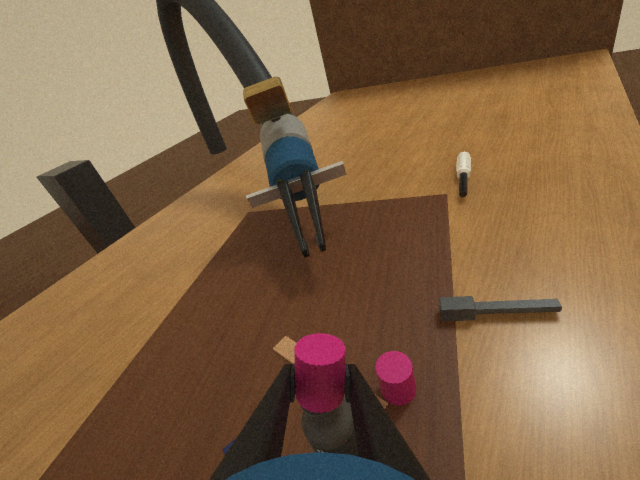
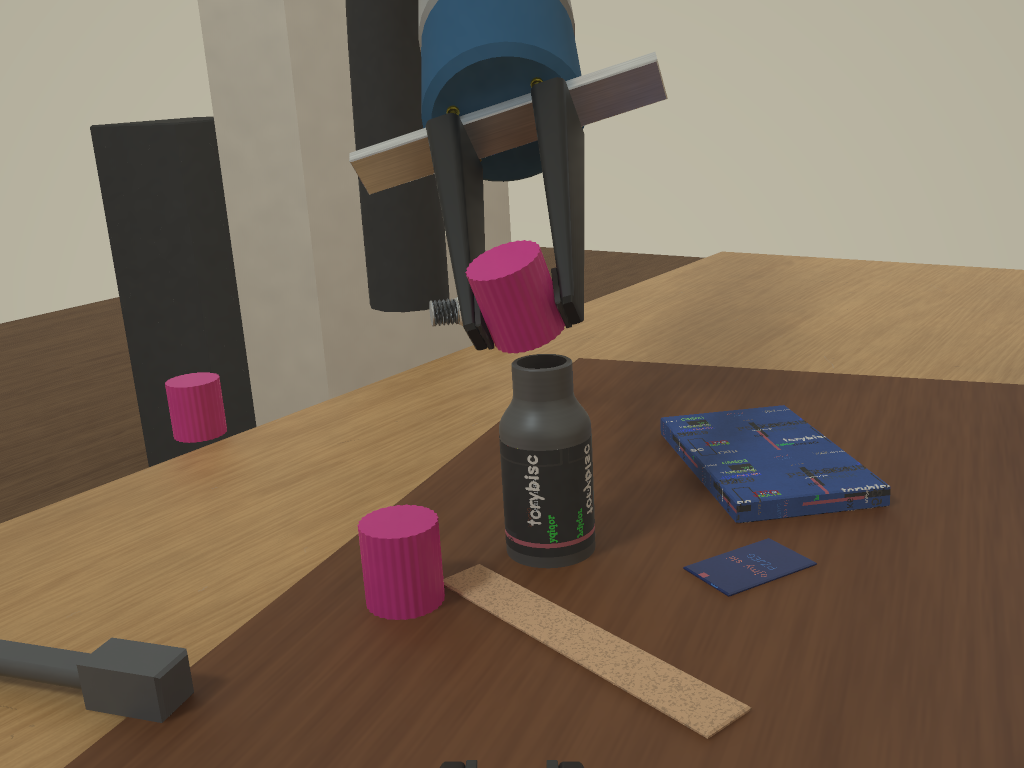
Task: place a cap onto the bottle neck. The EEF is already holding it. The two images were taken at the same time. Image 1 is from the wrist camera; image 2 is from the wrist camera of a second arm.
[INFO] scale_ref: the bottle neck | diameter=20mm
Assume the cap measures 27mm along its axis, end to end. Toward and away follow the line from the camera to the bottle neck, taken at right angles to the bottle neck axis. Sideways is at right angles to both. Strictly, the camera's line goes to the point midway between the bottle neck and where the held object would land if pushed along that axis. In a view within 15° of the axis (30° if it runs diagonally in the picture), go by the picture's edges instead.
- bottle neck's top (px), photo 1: (317, 397)
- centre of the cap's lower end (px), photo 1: (320, 393)
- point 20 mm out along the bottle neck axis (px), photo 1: (307, 376)
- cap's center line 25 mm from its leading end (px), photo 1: (320, 352)
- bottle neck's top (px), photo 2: (541, 361)
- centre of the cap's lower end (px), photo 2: (530, 331)
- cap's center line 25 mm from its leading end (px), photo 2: (505, 266)
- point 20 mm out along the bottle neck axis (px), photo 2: (538, 301)
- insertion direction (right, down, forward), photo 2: [0.06, 0.95, 0.29]
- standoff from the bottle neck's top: 9.2 mm
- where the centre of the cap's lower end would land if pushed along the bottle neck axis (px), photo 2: (531, 358)
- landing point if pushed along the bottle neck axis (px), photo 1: (324, 402)
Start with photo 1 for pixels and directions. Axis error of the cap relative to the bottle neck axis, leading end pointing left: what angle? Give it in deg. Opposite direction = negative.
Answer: 19
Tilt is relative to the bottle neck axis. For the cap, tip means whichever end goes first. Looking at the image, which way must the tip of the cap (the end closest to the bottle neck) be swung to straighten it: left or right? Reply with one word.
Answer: right
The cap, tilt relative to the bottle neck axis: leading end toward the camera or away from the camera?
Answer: toward
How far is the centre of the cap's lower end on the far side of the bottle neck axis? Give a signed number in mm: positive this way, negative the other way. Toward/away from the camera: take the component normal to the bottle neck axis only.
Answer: -4.7
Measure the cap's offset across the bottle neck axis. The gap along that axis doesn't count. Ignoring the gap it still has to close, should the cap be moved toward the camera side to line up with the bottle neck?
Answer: No
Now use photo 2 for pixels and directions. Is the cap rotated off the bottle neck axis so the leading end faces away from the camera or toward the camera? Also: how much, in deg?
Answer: away, 15°
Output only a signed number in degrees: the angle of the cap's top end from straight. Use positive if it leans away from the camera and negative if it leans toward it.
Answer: -15
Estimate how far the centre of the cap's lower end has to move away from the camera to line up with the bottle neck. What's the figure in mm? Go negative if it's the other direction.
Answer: -4.0
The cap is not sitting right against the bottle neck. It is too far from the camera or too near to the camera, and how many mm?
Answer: Too far from the camera, by 4.0 mm.
